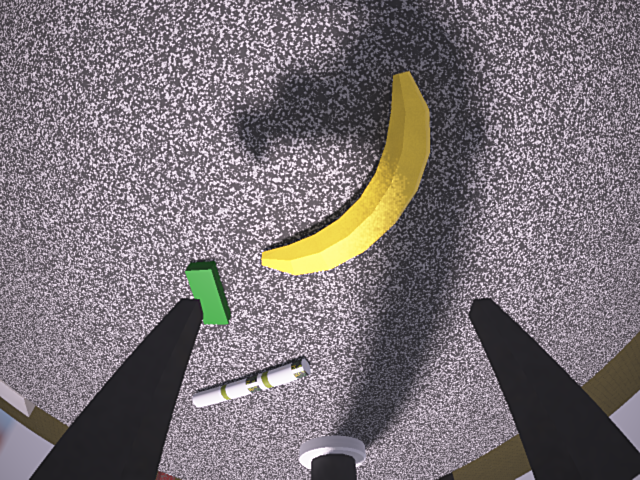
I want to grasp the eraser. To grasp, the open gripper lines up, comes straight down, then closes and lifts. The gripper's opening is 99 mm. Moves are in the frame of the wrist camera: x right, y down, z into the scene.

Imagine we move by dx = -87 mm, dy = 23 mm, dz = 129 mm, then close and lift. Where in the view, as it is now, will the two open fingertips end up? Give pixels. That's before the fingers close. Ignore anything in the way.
(160, 297) and (279, 303)

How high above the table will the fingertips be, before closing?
8 mm

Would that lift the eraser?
Yes.

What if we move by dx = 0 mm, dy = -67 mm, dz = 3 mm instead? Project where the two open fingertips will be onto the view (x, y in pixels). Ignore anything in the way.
(207, 124) and (464, 132)

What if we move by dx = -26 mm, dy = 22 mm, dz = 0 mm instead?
(145, 357) and (402, 367)
